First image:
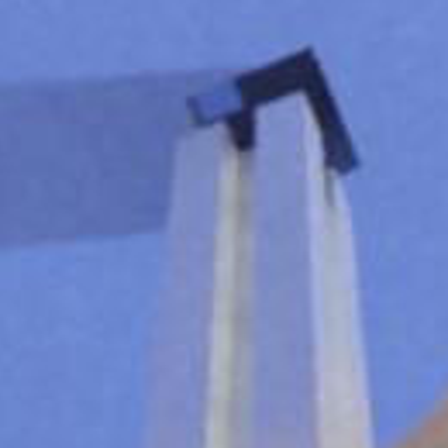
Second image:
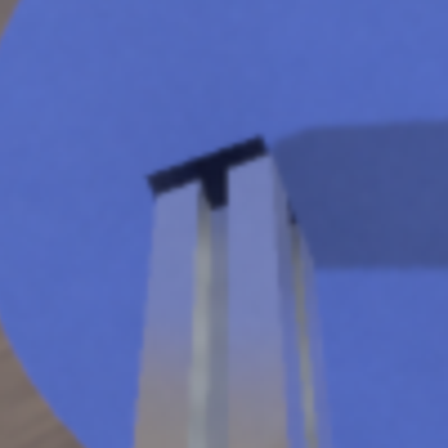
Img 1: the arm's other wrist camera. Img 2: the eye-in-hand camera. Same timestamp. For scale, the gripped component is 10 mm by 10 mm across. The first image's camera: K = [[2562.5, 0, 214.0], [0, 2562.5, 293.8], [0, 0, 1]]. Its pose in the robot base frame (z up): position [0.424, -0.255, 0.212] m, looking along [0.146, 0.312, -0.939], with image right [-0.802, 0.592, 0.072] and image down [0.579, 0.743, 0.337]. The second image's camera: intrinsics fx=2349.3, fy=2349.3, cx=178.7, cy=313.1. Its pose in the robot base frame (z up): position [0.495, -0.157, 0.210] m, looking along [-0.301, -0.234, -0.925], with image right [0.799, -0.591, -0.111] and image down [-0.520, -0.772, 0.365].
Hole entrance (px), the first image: (274, 132)
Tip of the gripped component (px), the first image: (264, 174)
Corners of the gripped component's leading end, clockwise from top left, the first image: (177, 138), (302, 91), (350, 210), (226, 255)
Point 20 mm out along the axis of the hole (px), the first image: (301, 211)
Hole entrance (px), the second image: (226, 211)
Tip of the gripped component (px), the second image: (235, 229)
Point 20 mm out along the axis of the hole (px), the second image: (202, 295)
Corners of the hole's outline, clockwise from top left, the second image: (145, 175), (261, 134), (306, 246), (191, 286)
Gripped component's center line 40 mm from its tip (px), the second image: (237, 422)
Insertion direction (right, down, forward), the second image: [0.11, -0.36, 0.92]
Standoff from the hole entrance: 7.6 mm
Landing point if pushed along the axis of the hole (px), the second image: (243, 200)
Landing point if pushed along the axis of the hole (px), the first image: (255, 146)
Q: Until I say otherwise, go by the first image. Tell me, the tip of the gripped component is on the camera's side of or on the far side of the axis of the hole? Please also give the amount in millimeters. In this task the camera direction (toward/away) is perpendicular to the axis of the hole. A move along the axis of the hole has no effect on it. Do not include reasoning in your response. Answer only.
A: Far side, 0.5 mm
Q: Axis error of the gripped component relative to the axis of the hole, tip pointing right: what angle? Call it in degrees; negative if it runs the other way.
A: 5
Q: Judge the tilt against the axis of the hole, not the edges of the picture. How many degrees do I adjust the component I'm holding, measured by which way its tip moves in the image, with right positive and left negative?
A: -5°
